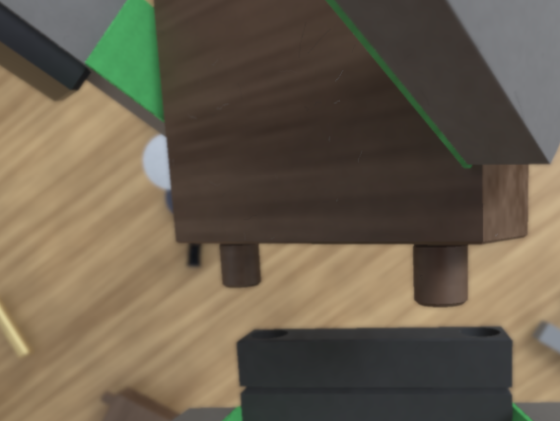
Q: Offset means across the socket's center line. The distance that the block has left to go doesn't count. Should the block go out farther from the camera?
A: Yes
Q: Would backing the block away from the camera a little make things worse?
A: No
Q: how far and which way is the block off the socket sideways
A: 8.1 mm left
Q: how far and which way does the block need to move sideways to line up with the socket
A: 8.1 mm right
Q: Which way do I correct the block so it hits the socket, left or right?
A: right
